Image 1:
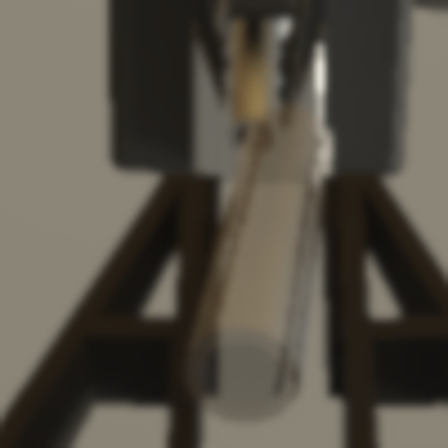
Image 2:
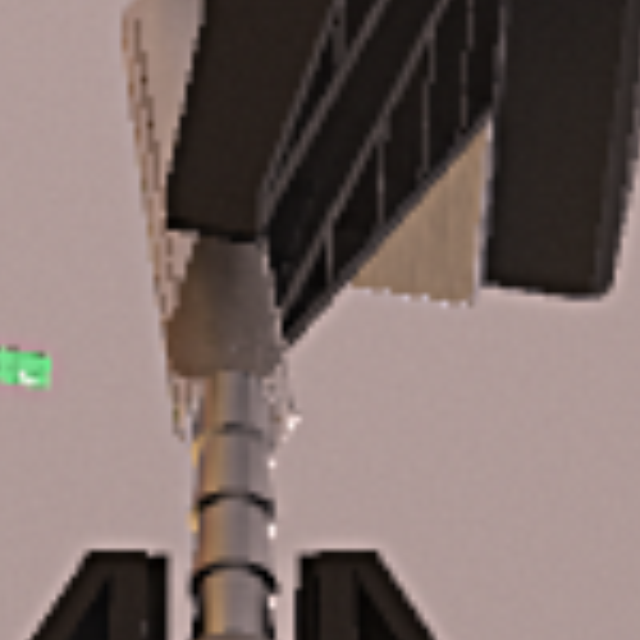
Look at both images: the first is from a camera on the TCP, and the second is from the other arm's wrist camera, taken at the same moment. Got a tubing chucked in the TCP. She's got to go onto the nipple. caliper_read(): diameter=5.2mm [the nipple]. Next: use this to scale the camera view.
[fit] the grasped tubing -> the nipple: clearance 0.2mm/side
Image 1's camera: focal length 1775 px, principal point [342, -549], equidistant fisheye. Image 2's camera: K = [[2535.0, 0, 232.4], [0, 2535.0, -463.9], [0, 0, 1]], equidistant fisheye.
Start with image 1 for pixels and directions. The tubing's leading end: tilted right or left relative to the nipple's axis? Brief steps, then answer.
Leading end at [288, 144]
30 mm back along its center line: [257, 300]
If it were straight, that would be at [292, 340]
The difference has a component of 34.3 px left
At about 13.51 px/mm, that's 34.3 / 13.51 = 2.5 mm
Its rear end leans asin(2.5 / 30) = 5° that way, so its leading end points right
Answer: right
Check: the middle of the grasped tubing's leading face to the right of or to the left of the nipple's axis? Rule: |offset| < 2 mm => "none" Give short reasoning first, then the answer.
Leading end at [288, 144], nipple at [251, 137]
Gap along the axis ≈ 0.7 mm
Pushed straight on, it lands at [288, 140]
Its miss has a component of 37.0 px right
Scale that way ≈ 11.15 px/mm
Offset = 37.0 / 11.15 = 3.3 mm
Answer: right
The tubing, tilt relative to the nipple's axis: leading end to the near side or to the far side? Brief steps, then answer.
Leading end at [288, 144]
30 mm back along its center line: [257, 300]
If it were straight, that would be at [292, 340]
The difference has a component of 37.9 px to the near side
At about 10.47 px/mm, that's 37.9 / 10.47 = 3.6 mm
Its rear end leans asin(3.6 / 30) = 7° that way, so its leading end points to the far side
Answer: far side
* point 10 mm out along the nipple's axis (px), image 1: [249, 195]
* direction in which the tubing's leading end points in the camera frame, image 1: [0.05, -0.02, 1.00]
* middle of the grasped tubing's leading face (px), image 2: [236, 424]
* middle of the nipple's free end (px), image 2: [232, 393]
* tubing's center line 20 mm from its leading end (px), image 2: [202, 215]
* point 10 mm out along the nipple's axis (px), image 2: [232, 293]
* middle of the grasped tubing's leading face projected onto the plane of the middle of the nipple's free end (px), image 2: [236, 431]
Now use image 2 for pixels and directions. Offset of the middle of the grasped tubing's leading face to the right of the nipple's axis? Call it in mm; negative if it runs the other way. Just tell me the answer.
0.2
